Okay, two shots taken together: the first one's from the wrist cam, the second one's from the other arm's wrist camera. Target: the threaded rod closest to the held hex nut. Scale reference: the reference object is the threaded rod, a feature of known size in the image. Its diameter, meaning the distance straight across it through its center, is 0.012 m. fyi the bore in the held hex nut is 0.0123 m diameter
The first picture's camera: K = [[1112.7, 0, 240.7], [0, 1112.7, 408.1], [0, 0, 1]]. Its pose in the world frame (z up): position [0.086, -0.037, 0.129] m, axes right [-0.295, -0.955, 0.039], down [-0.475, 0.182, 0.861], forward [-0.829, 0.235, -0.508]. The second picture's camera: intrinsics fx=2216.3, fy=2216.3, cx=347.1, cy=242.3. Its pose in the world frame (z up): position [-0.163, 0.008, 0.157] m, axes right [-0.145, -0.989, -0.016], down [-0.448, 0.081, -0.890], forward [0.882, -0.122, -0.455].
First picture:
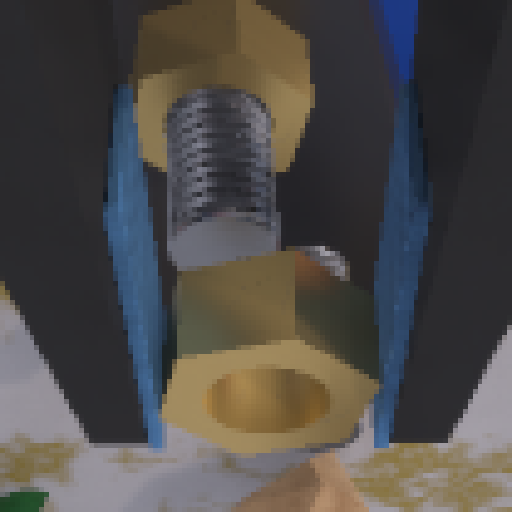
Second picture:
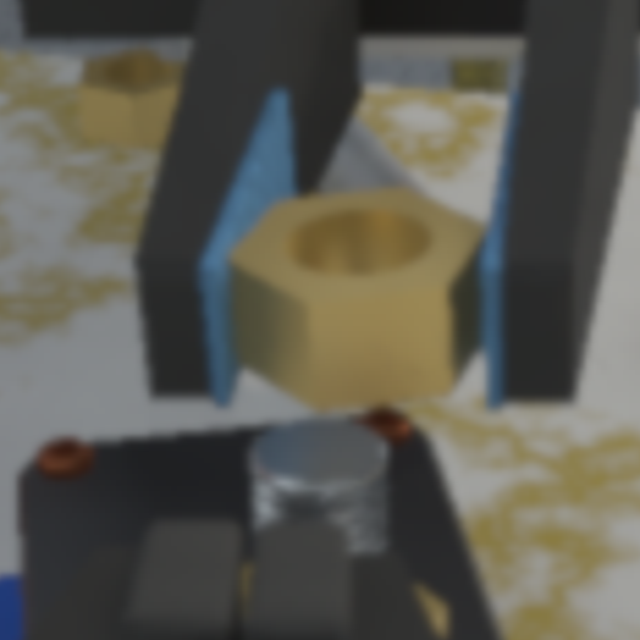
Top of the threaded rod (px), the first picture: [223, 250]
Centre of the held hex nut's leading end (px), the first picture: [266, 314]
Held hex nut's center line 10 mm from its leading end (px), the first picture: [267, 400]
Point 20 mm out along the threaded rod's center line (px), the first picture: [230, 414]
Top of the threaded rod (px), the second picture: [318, 450]
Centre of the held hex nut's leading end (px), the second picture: [365, 349]
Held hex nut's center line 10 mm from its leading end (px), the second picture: [358, 244]
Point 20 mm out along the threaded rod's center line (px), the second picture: [312, 243]
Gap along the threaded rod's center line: 9 mm
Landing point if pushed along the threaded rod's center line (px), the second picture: [366, 444]
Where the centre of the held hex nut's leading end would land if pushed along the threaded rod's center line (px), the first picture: [261, 241]
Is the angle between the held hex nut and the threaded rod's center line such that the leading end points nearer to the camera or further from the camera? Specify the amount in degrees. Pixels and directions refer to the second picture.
Nearer, 1 degree
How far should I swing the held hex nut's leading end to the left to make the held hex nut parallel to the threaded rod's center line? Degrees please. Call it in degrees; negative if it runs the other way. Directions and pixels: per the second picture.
2
